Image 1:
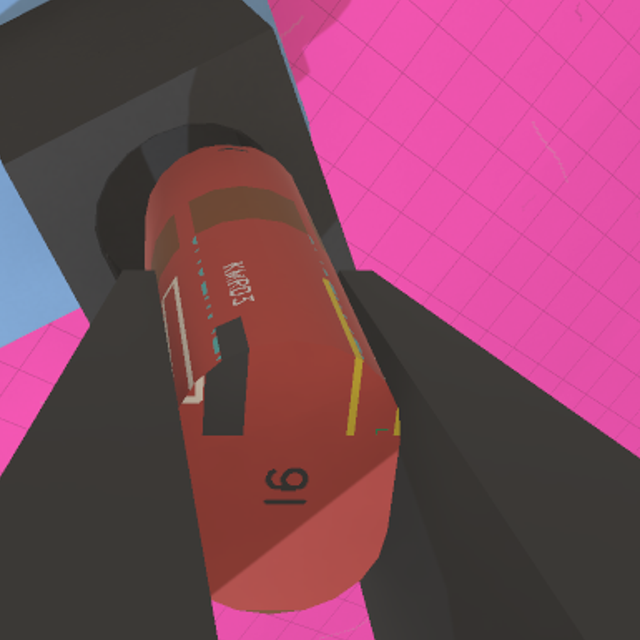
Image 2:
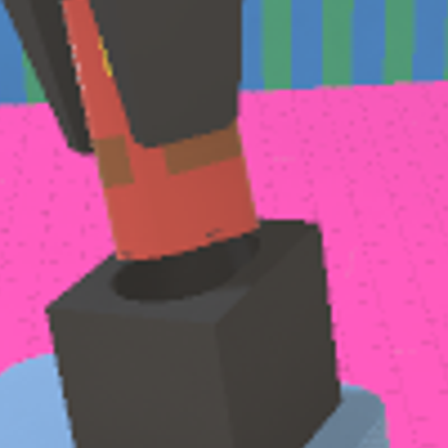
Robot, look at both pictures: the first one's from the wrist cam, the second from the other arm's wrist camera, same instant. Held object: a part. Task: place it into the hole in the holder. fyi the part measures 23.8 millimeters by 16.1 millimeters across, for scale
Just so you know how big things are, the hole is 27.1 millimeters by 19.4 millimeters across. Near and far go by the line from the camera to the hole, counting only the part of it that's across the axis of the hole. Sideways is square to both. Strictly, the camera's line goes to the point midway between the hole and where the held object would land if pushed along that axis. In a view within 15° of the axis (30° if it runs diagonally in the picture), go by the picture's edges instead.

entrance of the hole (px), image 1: (200, 239)
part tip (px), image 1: (221, 252)
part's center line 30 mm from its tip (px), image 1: (261, 409)
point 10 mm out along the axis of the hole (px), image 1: (232, 288)
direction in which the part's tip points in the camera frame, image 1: [0.00, -0.43, 0.90]
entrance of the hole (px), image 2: (185, 263)
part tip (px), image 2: (188, 241)
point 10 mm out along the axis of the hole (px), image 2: (175, 204)
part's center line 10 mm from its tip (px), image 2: (175, 178)
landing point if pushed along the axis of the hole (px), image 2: (191, 264)
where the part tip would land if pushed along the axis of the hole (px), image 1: (210, 234)
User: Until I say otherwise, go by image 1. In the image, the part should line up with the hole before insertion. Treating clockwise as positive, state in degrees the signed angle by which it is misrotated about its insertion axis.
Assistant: +24.1°
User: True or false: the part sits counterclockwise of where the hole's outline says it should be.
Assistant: False.
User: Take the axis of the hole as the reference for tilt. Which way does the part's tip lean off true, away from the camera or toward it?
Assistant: Away
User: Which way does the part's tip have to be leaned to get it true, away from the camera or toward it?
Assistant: Toward
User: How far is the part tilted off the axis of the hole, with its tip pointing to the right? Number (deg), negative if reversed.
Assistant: +8.3
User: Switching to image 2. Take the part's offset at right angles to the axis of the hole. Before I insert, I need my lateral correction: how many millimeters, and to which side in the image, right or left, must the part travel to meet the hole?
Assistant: 0.9 mm, left
